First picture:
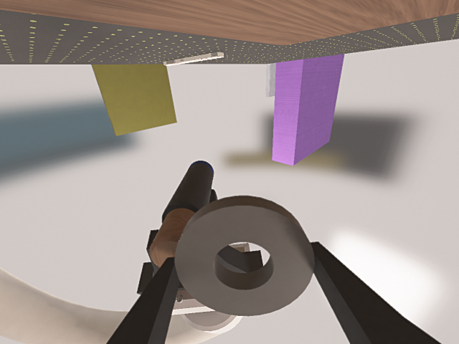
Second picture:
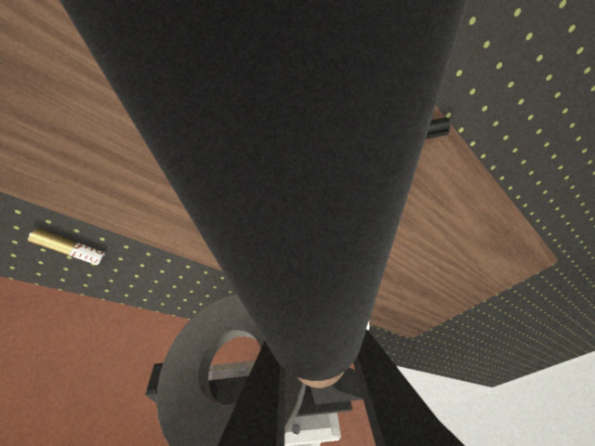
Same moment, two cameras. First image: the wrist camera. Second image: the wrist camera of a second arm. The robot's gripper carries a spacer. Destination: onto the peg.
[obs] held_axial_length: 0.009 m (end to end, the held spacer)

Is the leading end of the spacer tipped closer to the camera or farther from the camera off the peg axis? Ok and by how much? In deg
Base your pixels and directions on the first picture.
0°
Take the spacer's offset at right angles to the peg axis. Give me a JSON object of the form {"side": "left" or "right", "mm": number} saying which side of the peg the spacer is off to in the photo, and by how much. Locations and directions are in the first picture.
{"side": "right", "mm": 33.4}
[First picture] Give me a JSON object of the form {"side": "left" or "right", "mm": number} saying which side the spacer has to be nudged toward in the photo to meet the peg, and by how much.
{"side": "left", "mm": 33.4}
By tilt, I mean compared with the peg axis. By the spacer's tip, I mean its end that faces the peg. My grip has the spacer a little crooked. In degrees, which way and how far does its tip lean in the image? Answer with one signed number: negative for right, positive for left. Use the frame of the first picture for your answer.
-4°
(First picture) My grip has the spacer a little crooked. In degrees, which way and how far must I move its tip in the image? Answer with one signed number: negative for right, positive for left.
4°
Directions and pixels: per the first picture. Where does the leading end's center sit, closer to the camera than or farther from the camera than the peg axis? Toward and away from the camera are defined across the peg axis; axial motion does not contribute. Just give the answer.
closer
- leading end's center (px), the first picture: (242, 251)
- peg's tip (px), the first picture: (171, 256)
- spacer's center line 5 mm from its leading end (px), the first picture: (242, 259)
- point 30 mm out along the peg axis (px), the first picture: (146, 325)
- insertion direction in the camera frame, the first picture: [-0.02, -0.33, 0.94]
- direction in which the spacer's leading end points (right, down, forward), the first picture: [0.05, -0.32, 0.95]
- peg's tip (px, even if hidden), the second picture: (317, 353)
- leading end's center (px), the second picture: (230, 364)
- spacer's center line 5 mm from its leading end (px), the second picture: (234, 366)
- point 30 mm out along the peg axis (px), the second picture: (320, 371)
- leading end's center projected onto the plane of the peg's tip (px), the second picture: (228, 362)
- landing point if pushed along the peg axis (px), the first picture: (242, 248)
